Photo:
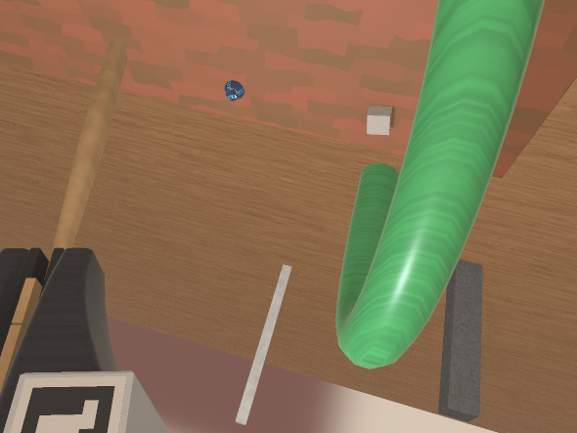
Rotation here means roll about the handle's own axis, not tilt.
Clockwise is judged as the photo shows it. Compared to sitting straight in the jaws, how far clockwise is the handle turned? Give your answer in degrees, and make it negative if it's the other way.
0
